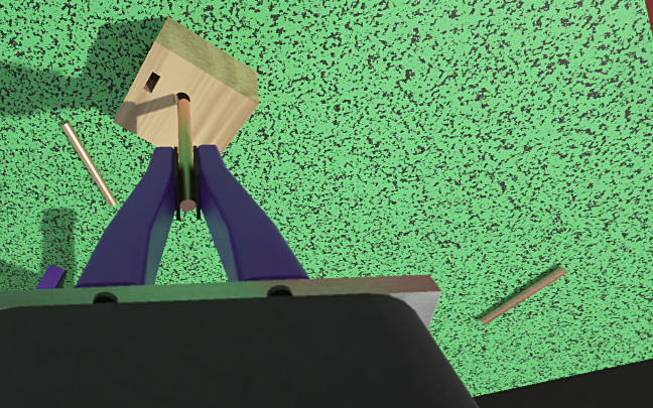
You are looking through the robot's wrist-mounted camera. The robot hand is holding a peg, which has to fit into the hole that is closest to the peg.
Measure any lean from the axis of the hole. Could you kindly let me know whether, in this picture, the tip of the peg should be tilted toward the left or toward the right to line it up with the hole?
The tip should be tilted toward the right.

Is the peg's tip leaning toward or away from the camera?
It's leaning toward the camera.

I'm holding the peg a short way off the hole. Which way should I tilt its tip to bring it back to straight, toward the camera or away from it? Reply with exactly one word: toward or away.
away

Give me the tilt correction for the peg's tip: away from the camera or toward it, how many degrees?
Away from the camera, 5°

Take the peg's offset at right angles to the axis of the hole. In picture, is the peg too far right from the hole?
Yes

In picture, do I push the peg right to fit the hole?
No

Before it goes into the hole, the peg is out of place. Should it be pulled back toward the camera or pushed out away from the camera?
Pushed out

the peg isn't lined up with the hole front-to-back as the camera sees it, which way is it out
forward, toward the camera

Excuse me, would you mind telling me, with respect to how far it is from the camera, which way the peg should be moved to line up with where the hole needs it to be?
Farther from the camera
